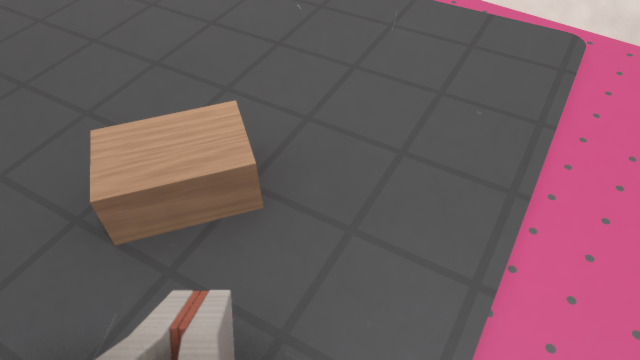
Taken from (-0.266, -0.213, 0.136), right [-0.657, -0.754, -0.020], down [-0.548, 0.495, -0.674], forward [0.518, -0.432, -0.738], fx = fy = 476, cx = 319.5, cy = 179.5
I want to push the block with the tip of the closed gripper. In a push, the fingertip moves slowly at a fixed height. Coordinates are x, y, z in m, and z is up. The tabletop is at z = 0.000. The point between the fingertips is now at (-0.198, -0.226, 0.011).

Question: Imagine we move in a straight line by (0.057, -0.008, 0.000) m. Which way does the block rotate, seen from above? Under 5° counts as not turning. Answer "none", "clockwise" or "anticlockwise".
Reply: clockwise
